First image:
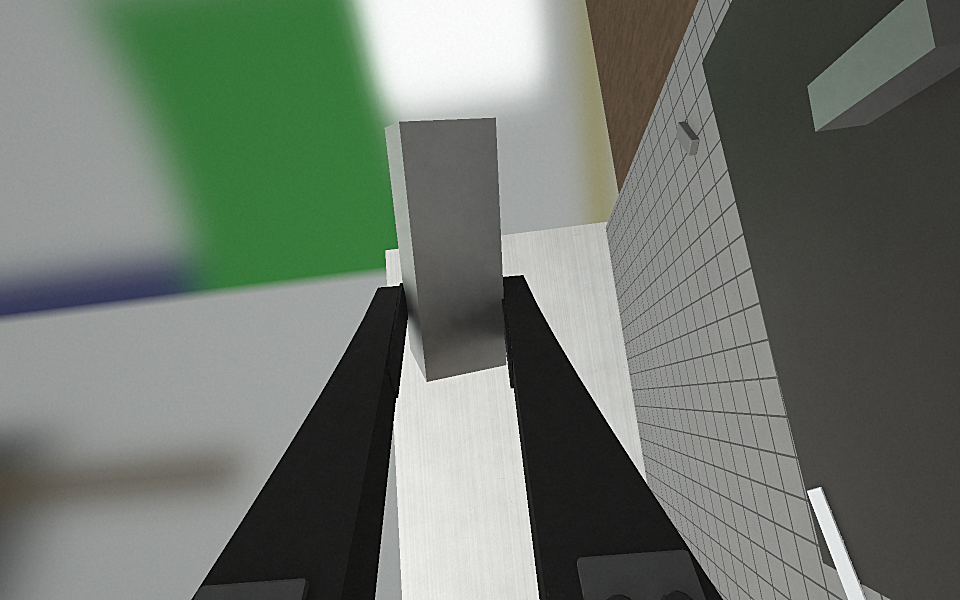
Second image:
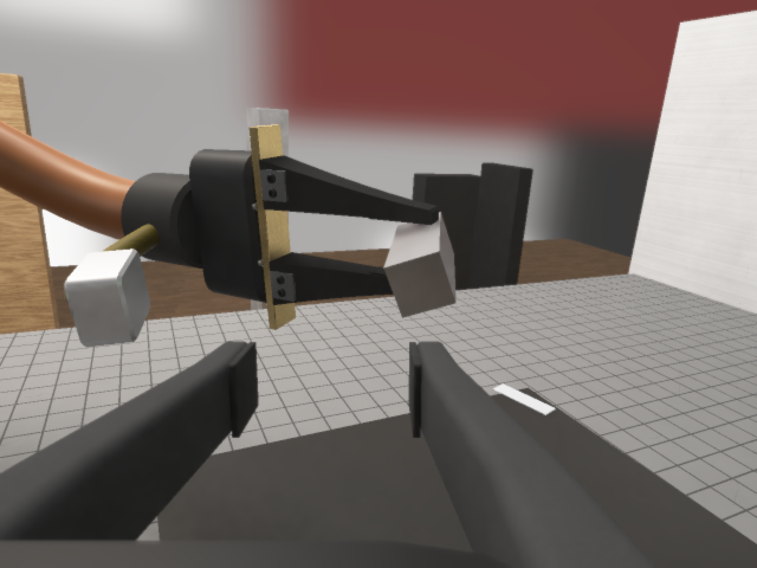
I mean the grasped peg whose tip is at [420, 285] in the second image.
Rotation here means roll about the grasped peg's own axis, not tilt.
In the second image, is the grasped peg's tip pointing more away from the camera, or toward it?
toward

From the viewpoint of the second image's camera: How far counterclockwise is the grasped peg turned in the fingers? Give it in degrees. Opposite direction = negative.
18

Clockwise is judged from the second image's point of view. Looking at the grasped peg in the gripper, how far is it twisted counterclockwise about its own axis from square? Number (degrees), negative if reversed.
18

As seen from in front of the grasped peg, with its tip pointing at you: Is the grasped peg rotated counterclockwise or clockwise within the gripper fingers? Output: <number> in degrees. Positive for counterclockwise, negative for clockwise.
18
